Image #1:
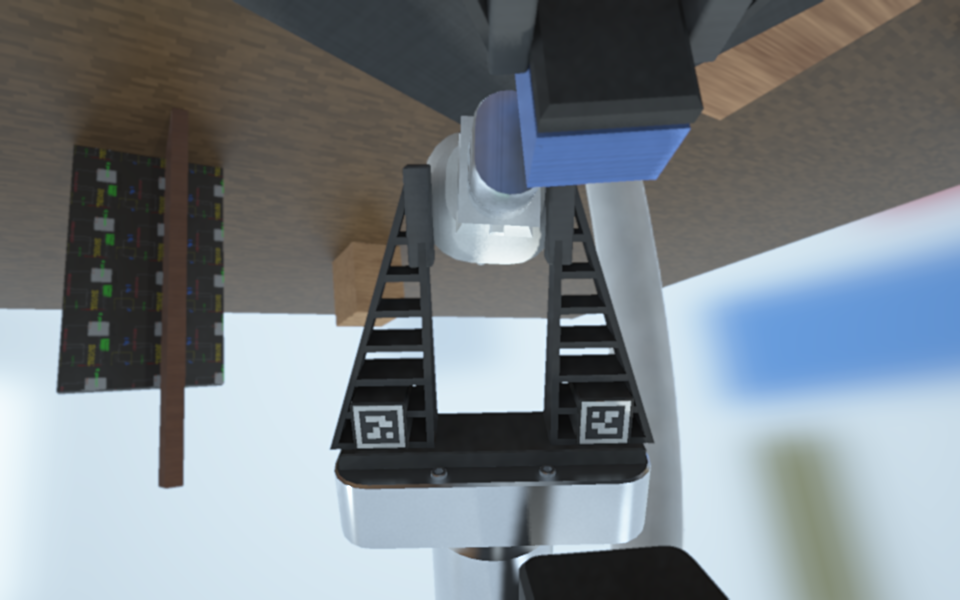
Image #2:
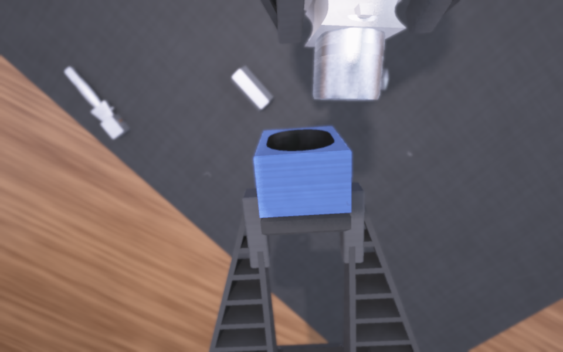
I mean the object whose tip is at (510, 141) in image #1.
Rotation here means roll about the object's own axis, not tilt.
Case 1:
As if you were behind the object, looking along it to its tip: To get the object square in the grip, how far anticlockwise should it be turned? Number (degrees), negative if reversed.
-2.5
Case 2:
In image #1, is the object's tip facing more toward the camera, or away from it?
toward
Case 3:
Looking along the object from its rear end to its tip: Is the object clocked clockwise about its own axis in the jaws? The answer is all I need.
no
